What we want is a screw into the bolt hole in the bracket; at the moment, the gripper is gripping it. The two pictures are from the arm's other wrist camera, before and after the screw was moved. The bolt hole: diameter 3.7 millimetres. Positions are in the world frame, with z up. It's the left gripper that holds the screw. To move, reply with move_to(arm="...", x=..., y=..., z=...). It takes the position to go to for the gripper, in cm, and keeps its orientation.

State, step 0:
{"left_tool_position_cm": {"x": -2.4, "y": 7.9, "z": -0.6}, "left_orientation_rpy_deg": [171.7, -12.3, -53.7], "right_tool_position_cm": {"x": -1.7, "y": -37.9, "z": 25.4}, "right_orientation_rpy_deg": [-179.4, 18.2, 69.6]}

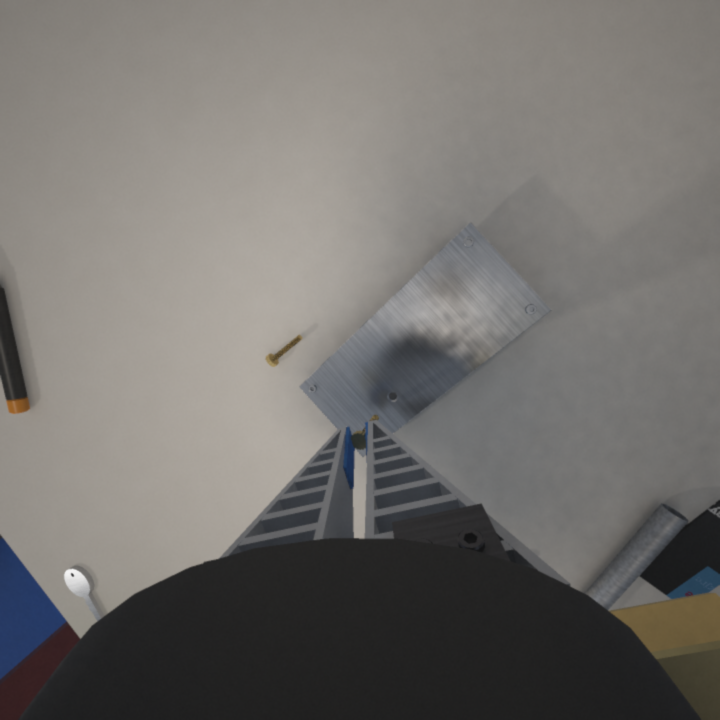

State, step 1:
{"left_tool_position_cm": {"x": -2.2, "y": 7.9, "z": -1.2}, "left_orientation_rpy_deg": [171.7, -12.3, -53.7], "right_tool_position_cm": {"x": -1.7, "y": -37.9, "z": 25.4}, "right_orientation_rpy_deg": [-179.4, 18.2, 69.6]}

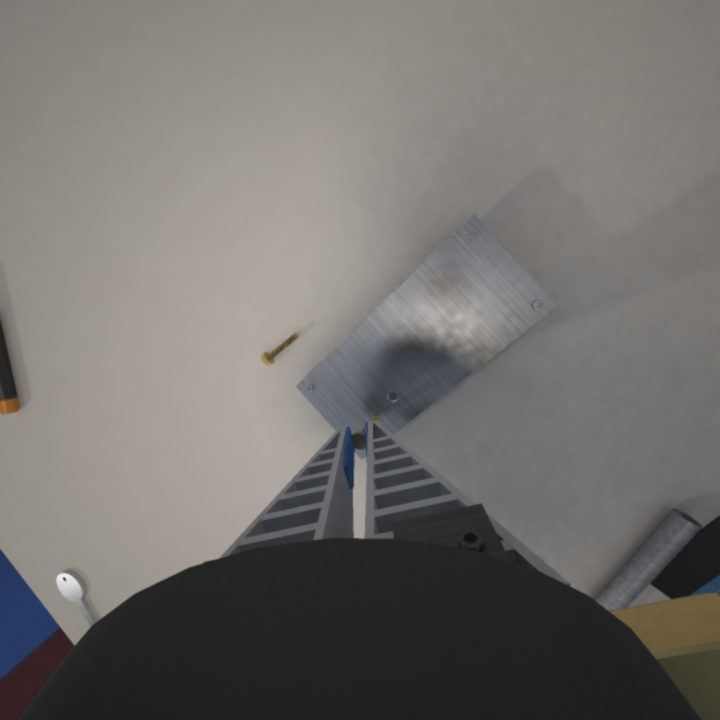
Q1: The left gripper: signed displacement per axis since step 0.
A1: {"x": 0.2, "y": 0.0, "z": -0.6}

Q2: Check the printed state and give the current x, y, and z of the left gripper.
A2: {"x": -2.2, "y": 7.9, "z": -1.2}

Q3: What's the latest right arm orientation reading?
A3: [-179.4, 18.2, 69.6]
